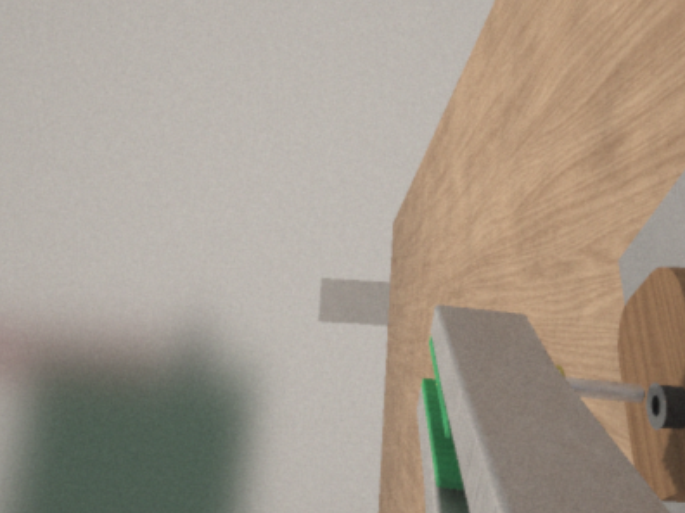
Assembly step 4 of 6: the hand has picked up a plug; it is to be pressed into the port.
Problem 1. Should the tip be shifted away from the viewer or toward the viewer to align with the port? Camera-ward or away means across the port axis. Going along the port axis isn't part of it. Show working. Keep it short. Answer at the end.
Tip at (642, 394), port at (656, 406)
Gap along the axis ≈ 1.2 mm
Pushed straight in, it lands at (648, 394)
Its miss has a component of 7.6 px away from the viewer
Scale that way ≈ 1.96 px/mm
Offset = 7.6 / 1.96 = 3.9 mm
Answer: toward
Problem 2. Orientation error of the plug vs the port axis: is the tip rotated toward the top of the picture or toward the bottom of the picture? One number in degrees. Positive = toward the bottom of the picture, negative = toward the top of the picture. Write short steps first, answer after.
Tip at (642, 394)
10 mm back along its center line: (595, 389)
If it were straight, that would be at (595, 391)
The difference has a component of 1.8 px toward the top of the picture
At about 4.75 px/mm, that's 1.8 / 4.75 = 0.4 mm
Its tail end leans asin(0.4 / 10) = 2° that way, so its tip points toward the bottom of the picture
Answer: 2
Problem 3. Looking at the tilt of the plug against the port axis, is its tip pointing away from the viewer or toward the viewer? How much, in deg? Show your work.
If it were straight, the plug would be seen about 68° from end-on
It's seen about 67° from end-on
Its tail end leans 68 - 67 = 1° toward the viewer, so its tip points away from the viewer
Answer: 1° away
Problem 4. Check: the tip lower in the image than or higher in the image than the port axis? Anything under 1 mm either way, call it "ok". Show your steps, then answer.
Tip at (642, 394), port at (656, 406)
Gap along the axis ≈ 1.2 mm
Pushed straight in, it lands at (648, 394)
Its miss has a component of 11.0 px toward the top of the picture
Scale that way ≈ 4.83 px/mm
Offset = 11.0 / 4.83 = 2.3 mm
Answer: higher
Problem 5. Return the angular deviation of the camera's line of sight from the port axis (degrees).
67
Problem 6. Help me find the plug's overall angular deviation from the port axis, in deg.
3
